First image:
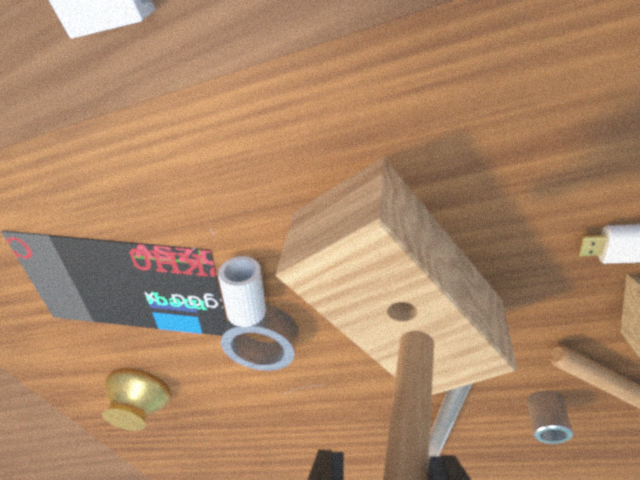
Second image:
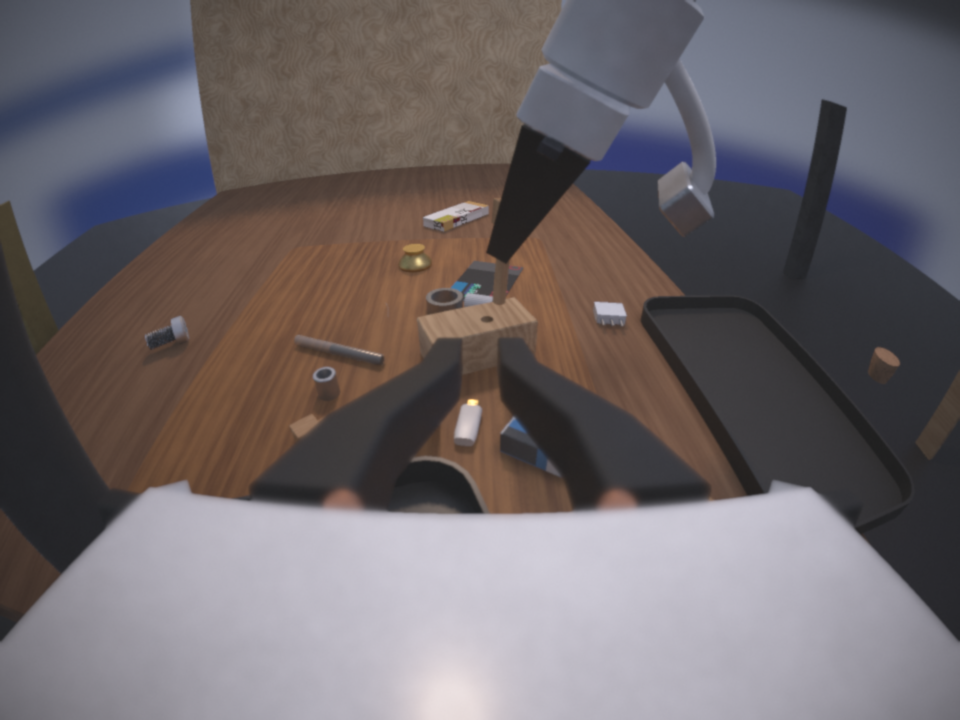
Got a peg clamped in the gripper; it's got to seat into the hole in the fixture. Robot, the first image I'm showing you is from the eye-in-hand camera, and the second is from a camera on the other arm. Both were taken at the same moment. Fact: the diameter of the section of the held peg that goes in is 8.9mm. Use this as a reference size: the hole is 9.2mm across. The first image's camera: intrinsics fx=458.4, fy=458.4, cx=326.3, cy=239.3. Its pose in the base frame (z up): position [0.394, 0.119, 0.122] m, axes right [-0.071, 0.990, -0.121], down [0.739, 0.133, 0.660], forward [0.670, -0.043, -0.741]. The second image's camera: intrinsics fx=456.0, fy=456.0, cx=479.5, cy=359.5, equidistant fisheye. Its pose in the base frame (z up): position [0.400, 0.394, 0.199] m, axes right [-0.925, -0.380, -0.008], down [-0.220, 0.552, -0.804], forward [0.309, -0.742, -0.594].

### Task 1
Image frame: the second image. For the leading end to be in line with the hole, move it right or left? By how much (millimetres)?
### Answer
Left, 8.0 mm
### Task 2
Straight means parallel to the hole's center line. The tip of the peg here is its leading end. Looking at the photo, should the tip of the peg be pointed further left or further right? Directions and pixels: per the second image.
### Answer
It should be pointed further right.
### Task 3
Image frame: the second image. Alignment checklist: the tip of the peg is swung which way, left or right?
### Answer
left
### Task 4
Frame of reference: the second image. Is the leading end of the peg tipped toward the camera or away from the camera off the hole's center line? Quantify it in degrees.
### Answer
Toward, 5°
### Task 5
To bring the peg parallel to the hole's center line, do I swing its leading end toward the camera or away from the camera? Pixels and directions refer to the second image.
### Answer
Away
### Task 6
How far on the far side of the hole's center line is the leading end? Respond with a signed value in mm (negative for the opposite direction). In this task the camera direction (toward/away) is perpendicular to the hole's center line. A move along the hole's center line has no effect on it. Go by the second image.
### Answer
-5.5
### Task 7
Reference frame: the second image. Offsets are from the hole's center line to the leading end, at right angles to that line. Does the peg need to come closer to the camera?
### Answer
No.
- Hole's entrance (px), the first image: (402, 312)
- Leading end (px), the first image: (417, 338)
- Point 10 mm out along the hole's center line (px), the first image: (402, 339)
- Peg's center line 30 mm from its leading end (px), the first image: (408, 447)
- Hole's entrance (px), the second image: (487, 319)
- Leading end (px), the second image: (498, 303)
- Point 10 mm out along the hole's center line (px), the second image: (487, 307)
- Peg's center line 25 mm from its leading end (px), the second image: (501, 268)
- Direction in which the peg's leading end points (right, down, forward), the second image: [-0.07, 0.85, 0.53]
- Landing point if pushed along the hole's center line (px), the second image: (498, 323)
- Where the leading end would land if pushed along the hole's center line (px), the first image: (415, 292)
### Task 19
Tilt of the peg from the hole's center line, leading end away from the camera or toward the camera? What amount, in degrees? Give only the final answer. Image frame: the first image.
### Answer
Away, 3°
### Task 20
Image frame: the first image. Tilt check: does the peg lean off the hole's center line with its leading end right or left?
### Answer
Right
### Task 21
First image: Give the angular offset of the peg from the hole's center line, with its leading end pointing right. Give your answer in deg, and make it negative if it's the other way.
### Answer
5
